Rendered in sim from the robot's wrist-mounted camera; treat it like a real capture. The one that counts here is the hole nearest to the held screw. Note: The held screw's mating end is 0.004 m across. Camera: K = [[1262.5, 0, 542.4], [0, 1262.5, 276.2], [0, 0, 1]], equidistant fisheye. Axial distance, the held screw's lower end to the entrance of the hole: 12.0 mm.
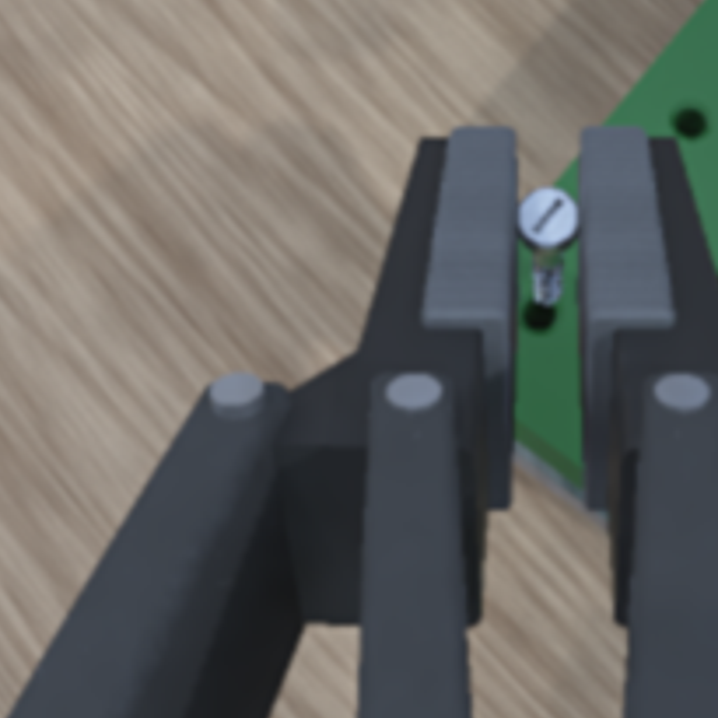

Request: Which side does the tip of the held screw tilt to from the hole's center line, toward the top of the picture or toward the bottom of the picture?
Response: Down
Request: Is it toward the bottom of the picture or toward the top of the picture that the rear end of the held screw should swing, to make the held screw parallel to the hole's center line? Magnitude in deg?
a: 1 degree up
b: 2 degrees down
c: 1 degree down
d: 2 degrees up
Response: b
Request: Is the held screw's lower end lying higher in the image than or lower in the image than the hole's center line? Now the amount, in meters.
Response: 0.000 m
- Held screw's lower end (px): [548, 289]
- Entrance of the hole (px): [539, 312]
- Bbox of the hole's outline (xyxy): [522, 295, 557, 330]
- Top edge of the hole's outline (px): [539, 295]
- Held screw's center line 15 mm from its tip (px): [548, 255]
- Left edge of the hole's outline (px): [522, 312]
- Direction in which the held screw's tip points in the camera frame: [0.00, 0.30, 0.95]
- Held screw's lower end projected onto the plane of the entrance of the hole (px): [545, 310]
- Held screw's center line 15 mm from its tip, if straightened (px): [551, 259]
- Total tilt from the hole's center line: 3 degrees
